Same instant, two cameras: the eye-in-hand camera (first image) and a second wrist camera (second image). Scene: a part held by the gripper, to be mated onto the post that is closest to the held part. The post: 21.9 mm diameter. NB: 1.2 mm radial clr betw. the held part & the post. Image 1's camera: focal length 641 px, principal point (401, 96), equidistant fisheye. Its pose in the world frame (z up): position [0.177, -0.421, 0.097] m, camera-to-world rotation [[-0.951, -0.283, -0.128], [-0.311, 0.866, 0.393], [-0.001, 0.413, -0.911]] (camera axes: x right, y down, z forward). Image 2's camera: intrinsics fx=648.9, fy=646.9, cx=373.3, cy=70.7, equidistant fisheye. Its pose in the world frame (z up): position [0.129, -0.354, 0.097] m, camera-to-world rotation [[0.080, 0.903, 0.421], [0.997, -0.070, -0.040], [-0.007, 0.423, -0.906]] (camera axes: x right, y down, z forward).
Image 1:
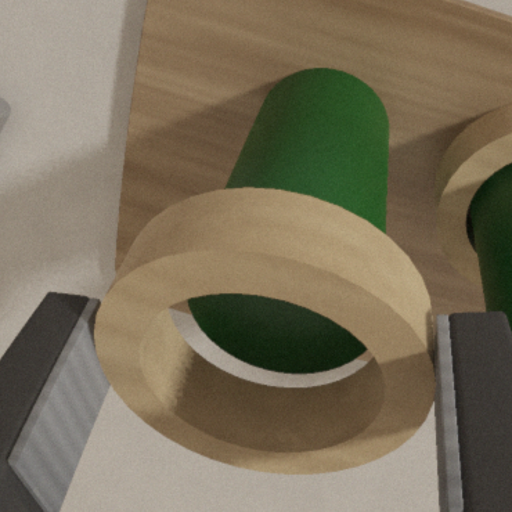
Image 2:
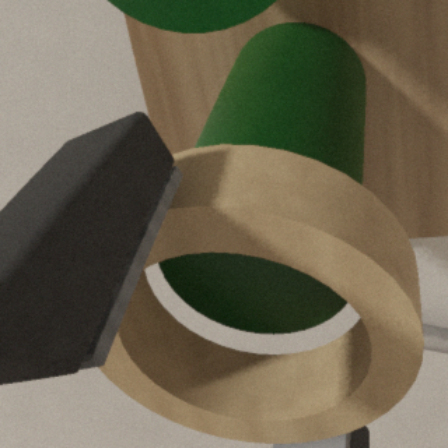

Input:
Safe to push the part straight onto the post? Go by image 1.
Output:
Yes. It's lined up and straight, so slide it straight on.

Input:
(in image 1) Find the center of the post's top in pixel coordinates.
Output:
(282, 309)

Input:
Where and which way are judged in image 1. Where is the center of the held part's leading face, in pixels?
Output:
(274, 316)

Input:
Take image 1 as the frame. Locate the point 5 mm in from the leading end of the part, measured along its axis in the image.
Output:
(266, 350)

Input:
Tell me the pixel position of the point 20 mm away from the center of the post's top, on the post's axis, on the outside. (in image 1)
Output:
(251, 460)

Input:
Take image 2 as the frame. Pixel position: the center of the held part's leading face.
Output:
(255, 280)

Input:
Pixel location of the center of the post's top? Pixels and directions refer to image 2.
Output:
(255, 265)

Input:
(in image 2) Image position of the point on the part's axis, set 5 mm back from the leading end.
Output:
(248, 314)

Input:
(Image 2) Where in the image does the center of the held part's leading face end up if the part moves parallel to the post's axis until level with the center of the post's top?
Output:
(257, 271)

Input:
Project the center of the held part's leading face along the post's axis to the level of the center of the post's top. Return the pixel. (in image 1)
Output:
(276, 307)
